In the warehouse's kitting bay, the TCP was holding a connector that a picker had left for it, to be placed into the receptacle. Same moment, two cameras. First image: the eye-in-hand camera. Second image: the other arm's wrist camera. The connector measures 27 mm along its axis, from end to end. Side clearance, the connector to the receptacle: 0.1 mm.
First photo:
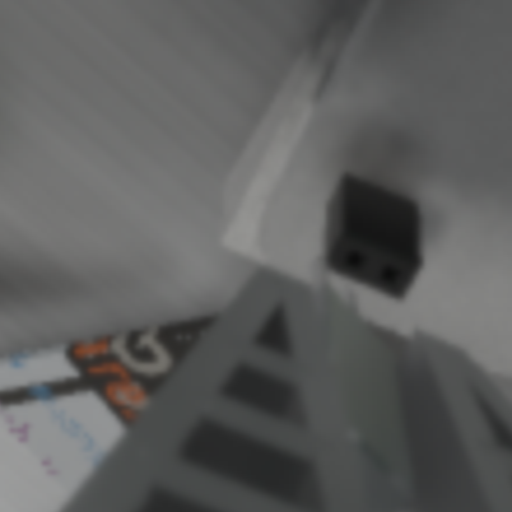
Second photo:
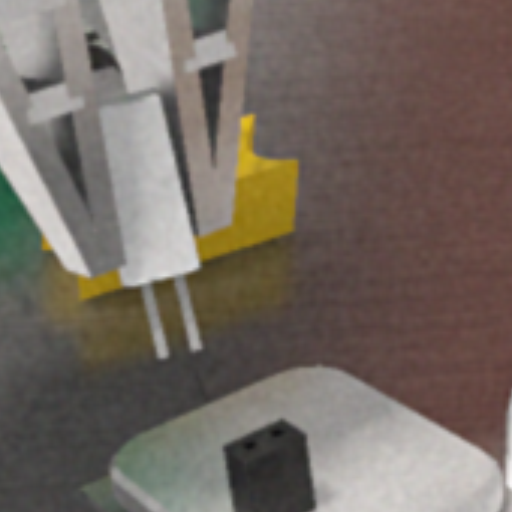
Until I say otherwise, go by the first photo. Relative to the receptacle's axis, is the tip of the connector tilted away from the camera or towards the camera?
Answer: away
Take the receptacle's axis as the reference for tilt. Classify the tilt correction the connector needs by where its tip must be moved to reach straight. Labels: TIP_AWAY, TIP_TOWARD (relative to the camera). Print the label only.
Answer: TIP_TOWARD
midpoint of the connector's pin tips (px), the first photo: (332, 278)
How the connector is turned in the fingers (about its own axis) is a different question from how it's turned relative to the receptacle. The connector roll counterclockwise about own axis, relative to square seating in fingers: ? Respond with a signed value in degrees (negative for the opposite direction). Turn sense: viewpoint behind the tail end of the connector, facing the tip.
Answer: -25
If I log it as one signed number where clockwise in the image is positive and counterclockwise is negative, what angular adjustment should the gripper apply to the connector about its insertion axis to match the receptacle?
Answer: -25°
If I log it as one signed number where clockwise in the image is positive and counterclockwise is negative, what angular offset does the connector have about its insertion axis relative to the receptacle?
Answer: 25°
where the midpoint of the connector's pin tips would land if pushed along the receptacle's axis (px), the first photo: (335, 203)
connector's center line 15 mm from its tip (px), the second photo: (146, 216)
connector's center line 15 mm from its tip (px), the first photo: (342, 377)
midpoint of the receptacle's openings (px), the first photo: (372, 268)
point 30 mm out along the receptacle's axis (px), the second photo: (225, 177)
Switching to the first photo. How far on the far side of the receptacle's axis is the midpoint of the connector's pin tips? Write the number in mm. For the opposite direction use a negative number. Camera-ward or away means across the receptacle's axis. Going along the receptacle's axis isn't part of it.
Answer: -6.6
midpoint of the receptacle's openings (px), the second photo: (264, 437)
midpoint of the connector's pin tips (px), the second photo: (180, 352)
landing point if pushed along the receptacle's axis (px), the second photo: (195, 442)
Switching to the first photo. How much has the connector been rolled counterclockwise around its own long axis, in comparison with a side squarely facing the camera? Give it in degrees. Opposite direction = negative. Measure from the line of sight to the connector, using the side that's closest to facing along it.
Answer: 36
